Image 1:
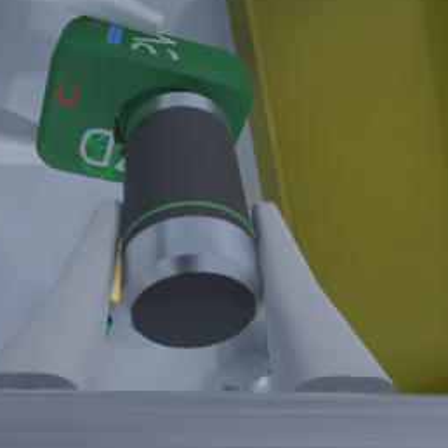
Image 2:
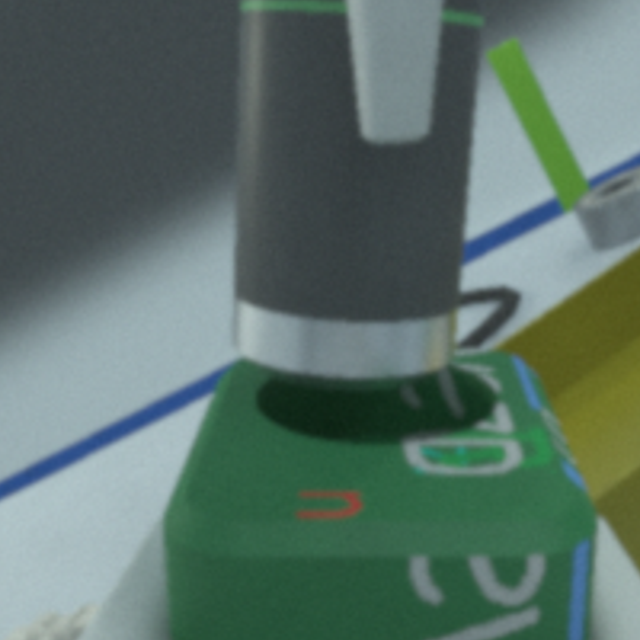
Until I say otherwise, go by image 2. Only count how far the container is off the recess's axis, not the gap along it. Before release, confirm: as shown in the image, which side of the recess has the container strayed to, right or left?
Left
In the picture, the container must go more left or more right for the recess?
More right
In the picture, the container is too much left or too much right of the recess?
Too much left
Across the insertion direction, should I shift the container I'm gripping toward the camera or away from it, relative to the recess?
I should shift it toward the camera.
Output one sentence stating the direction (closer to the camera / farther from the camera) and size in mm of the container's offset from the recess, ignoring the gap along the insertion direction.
The container is 1.8 mm farther from the camera.
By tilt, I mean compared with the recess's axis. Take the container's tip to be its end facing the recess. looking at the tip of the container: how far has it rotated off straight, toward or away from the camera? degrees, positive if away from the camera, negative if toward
-4°
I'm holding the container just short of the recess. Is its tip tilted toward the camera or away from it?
Toward the camera.
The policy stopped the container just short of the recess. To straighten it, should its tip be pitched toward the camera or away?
Its tip should be pitched away from the camera.
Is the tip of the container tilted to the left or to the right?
The tip is tilted to the left.
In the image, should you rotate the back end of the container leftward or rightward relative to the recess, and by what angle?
Leftward, 4°
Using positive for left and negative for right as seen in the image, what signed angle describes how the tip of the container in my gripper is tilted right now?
4°
